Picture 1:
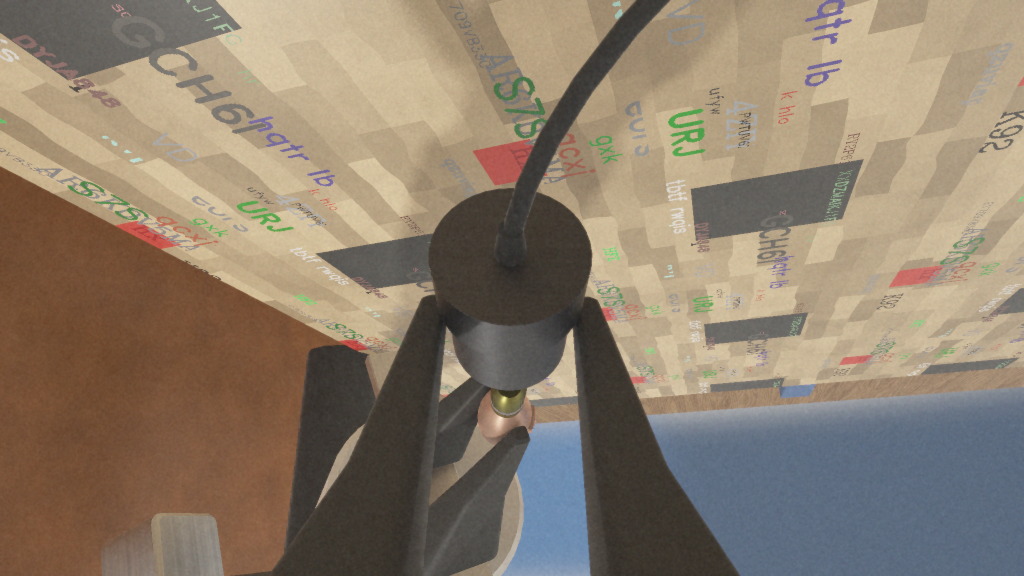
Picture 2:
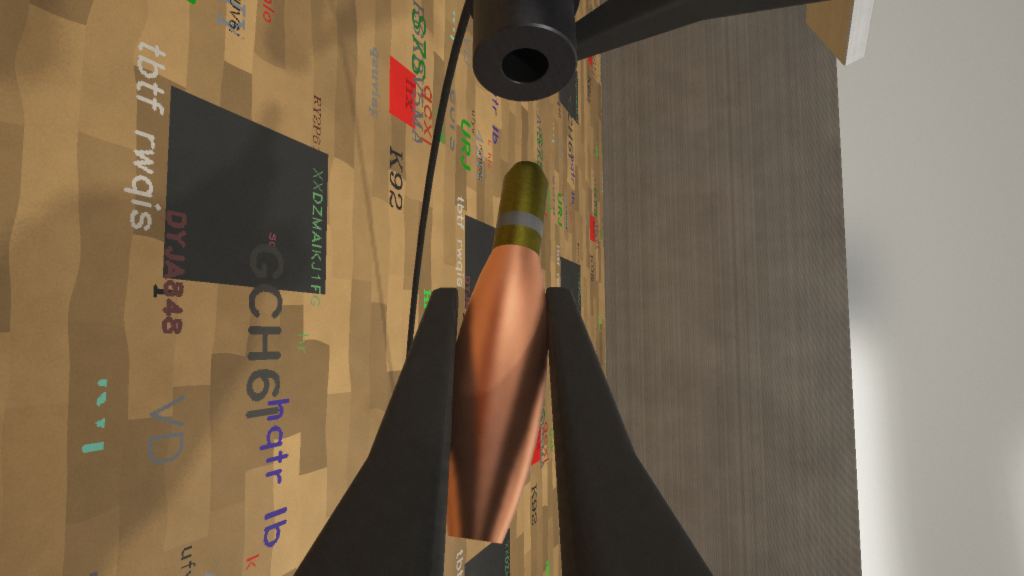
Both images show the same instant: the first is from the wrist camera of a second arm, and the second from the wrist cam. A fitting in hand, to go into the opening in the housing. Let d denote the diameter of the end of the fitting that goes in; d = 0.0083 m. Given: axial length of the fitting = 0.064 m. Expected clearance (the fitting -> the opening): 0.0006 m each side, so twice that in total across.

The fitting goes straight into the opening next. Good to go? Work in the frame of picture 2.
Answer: Not yet. Tilt the fitting's rear end 8° to the right, pivoting on its tip. Then slide it straight in.
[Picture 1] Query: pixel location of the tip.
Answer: x=509, y=385
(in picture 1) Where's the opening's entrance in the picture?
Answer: x=509, y=338
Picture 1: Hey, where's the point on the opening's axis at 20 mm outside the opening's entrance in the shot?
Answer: x=508, y=377
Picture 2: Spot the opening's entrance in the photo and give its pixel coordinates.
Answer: x=524, y=66
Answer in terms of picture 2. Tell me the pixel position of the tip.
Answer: x=527, y=169
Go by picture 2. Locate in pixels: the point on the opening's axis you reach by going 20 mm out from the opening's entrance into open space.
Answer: x=526, y=147
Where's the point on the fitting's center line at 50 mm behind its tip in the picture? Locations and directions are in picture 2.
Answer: x=488, y=441
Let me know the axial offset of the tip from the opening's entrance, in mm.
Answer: 25 mm
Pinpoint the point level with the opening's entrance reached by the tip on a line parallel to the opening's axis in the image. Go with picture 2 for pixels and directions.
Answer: x=525, y=66
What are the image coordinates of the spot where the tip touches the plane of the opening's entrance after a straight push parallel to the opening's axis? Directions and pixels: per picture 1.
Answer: x=510, y=338
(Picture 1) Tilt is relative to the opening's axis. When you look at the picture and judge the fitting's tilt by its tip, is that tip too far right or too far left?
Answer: The tip is too far right.
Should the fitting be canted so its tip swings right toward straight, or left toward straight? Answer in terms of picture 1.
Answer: Left
